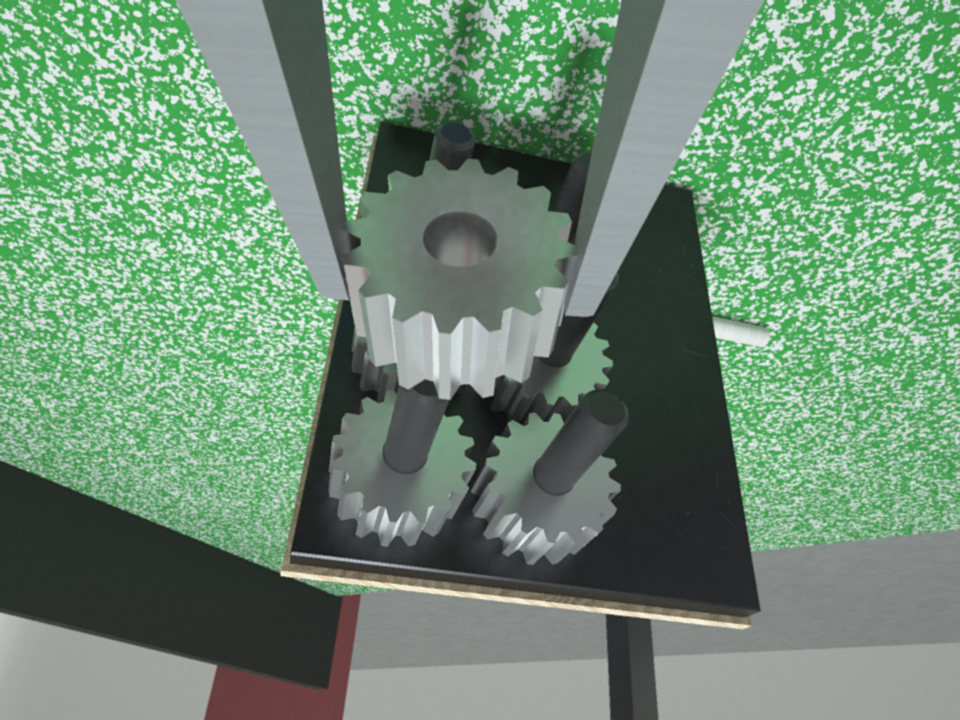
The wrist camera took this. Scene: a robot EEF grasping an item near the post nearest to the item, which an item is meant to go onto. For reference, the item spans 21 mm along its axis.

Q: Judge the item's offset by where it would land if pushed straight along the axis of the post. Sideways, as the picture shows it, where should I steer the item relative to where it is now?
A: Further left
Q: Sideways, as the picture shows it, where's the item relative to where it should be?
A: Too far right
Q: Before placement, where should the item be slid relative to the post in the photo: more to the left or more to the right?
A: It should be slid more to the left.
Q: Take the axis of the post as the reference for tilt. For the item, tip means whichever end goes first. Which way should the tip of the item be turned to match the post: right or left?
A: Left
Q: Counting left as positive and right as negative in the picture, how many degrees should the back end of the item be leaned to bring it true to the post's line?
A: -10°
